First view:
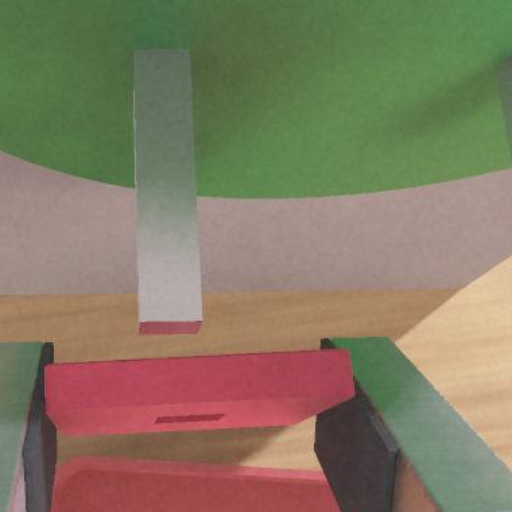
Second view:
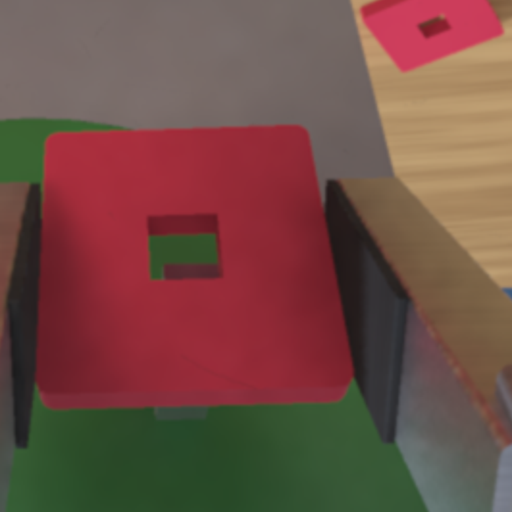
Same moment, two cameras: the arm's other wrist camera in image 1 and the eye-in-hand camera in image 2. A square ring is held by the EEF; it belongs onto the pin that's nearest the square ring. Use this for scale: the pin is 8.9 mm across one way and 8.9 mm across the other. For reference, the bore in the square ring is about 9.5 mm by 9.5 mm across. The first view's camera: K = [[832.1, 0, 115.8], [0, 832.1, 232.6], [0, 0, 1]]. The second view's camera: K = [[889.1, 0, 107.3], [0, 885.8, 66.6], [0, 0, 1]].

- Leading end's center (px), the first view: [186, 378]
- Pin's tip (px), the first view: [169, 328]
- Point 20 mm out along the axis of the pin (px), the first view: [174, 470]
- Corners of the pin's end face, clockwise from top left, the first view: [139, 321], [202, 320], [197, 334], [138, 334]
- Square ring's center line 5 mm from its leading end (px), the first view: [188, 413]
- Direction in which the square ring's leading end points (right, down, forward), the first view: [-0.05, -0.95, 0.31]
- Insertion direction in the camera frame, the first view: [-0.01, -0.95, 0.32]
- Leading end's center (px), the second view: [183, 265]
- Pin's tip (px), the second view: [196, 292]
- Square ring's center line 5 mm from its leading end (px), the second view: [184, 248]
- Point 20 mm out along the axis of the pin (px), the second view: [207, 225]
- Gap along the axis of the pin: 7 mm
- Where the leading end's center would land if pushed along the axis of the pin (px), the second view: [180, 288]
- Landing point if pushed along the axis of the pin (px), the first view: [184, 328]
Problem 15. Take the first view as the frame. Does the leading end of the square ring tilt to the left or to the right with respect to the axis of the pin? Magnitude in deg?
Left, 2°
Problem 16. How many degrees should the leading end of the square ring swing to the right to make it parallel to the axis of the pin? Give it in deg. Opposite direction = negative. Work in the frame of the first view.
2
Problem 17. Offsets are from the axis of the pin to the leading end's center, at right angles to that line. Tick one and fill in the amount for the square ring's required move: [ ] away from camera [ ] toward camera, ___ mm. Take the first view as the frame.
Toward camera, 1 mm
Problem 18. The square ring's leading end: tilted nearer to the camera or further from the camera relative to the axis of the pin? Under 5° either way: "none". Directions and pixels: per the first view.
none
